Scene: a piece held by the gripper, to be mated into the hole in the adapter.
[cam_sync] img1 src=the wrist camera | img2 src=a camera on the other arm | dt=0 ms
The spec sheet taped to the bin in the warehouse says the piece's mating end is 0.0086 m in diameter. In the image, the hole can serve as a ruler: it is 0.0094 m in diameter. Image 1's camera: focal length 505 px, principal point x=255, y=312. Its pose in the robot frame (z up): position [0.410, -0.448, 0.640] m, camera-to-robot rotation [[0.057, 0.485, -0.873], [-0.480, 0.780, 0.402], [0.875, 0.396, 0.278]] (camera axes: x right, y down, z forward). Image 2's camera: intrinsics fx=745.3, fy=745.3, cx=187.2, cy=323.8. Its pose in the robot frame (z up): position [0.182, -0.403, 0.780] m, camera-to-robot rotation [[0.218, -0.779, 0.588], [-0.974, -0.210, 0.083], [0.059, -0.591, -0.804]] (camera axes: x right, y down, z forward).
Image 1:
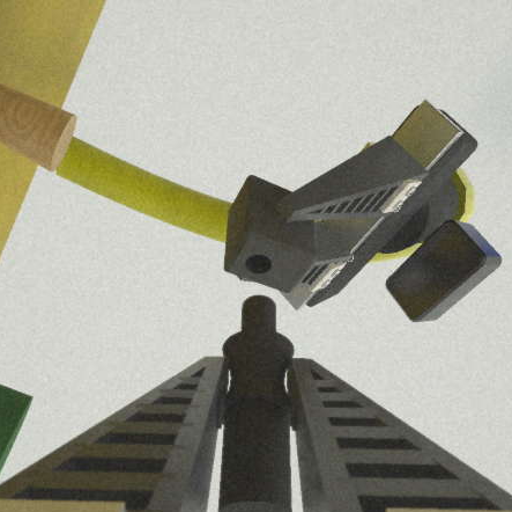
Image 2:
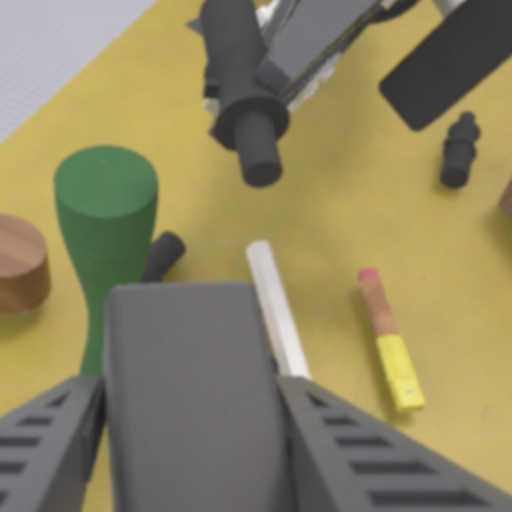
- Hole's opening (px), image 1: x=258, y=264
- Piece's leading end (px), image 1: x=259, y=305
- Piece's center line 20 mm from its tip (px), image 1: x=257, y=372
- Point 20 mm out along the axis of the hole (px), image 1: x=257, y=307
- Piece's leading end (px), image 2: x=263, y=175
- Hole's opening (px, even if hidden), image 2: x=166, y=340
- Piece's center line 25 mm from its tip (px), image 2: x=244, y=89
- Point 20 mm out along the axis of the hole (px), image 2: x=154, y=239
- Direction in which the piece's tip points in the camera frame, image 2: [0.12, 0.86, -0.50]
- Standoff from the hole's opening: 44 mm
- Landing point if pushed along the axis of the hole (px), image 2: x=305, y=365
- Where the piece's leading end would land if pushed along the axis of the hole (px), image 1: x=261, y=197
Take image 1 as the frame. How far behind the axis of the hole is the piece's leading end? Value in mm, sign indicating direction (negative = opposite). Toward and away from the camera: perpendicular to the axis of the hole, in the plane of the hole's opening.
-28
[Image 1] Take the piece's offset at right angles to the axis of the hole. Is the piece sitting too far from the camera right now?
No
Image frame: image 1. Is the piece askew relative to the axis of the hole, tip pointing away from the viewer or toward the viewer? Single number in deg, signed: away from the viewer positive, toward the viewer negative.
0
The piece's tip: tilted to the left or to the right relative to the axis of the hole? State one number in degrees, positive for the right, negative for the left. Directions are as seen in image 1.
0
